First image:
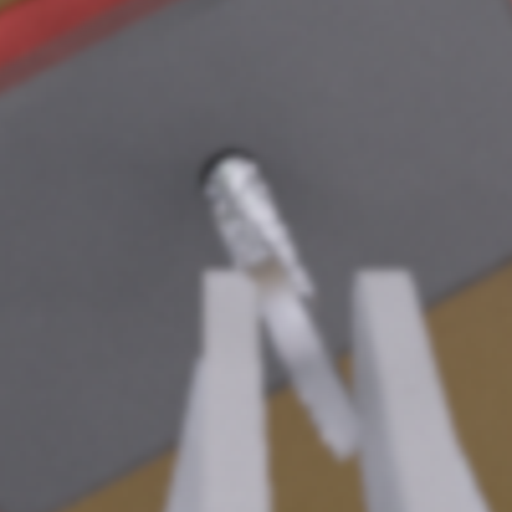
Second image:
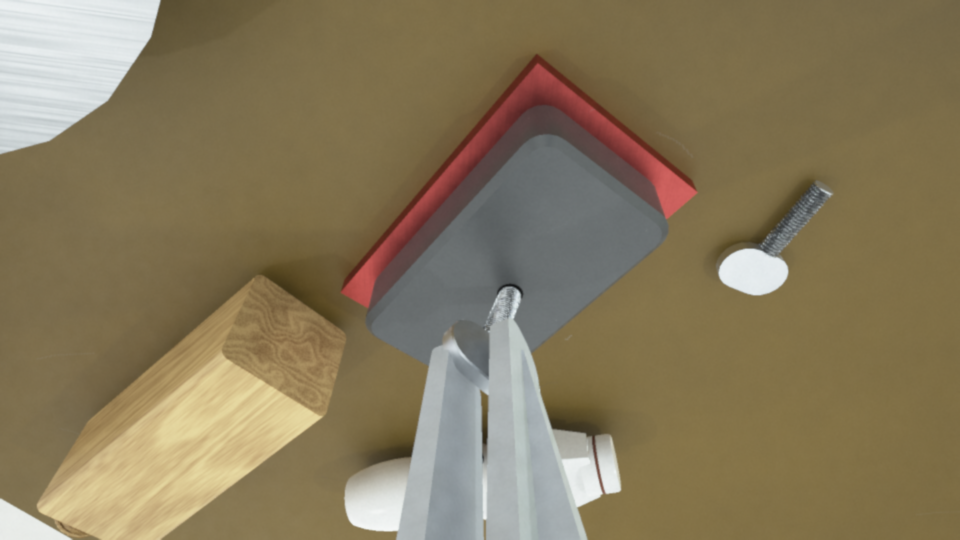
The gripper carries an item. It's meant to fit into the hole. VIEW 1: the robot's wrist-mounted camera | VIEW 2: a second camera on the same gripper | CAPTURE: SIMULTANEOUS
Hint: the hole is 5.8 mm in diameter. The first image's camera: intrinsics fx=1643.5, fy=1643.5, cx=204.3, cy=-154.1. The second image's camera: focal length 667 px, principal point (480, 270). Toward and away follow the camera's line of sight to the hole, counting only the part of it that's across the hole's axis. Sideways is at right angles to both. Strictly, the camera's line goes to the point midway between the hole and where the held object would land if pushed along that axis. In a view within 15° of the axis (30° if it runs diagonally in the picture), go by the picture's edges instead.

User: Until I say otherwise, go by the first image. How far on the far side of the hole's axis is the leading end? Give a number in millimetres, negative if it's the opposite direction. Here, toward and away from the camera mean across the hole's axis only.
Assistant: 0.0
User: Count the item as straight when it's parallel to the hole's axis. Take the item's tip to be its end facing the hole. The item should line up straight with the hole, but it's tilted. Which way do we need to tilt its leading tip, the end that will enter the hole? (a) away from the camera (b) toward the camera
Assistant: a
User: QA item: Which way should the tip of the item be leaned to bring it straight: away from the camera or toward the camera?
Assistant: The tip should be leaned 17° away from the camera.
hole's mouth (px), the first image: (231, 180)
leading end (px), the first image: (232, 183)
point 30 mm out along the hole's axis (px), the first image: (284, 290)
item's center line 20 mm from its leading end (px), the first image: (289, 315)
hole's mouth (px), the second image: (510, 293)
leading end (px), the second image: (510, 296)
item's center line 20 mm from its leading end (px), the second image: (489, 343)
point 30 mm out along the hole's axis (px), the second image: (511, 398)
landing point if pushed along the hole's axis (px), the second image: (510, 293)
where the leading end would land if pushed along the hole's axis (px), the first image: (230, 181)
